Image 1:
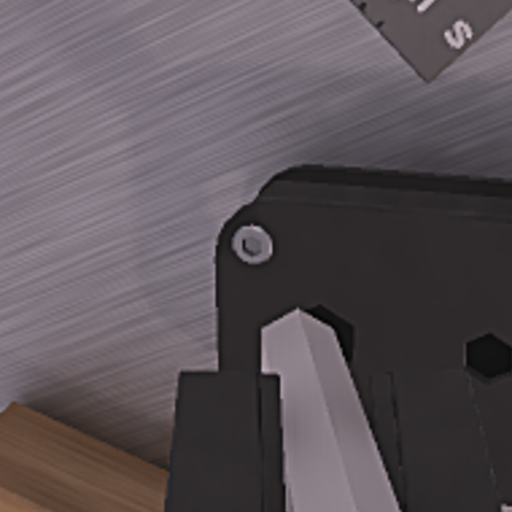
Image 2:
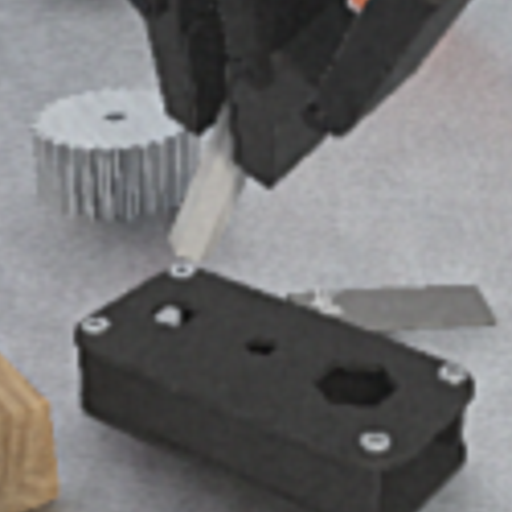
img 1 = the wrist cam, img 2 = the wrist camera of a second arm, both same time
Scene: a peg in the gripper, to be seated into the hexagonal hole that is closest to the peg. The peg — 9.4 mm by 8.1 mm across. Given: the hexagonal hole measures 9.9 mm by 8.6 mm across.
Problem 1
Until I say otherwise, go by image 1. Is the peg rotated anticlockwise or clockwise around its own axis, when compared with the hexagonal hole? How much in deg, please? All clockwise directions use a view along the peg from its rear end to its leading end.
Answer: 1° clockwise
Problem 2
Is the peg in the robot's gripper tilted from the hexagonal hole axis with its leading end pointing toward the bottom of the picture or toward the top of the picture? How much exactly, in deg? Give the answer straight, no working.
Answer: 8° down
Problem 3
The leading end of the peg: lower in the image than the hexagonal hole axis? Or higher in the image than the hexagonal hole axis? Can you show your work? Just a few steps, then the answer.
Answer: Leading end at [296, 347], hexagonal hole at [320, 341]
Gap along the axis ≈ 12.2 mm
Pushed straight in, it lands at [323, 308]
Its miss has a component of 32.8 px toward the top of the picture
Scale that way ≈ 7.46 px/mm
Offset = 32.8 / 7.46 = 4.4 mm
So: Higher
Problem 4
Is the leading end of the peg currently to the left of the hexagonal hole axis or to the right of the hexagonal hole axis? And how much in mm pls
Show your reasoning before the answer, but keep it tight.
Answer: Leading end at [296, 347], hexagonal hole at [320, 341]
Gap along the axis ≈ 12.2 mm
Pushed straight in, it lands at [323, 308]
Its miss has a component of 2.6 px to the right
Scale that way ≈ 7.9 px/mm
Offset = 2.6 / 7.9 = 0.3 mm
So: 0.3 mm right
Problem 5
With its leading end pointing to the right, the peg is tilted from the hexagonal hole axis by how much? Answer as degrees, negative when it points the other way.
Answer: -20
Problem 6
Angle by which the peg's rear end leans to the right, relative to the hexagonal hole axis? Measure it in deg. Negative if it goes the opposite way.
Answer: 20
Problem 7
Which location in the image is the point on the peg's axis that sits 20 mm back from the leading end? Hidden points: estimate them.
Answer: [310, 401]
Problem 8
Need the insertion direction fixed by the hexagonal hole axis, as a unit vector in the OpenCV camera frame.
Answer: [0.34, -0.36, 0.87]
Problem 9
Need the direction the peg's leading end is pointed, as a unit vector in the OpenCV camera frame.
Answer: [0.00, -0.25, 0.97]
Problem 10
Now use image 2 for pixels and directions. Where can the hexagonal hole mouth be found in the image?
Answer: [175, 312]
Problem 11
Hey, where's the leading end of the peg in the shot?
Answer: [189, 250]
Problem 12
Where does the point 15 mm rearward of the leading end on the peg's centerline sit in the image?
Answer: [216, 188]
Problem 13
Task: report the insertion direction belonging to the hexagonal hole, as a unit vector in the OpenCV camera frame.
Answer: [0.01, 0.74, 0.68]
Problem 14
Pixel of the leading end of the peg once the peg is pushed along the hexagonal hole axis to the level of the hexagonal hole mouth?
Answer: [191, 303]
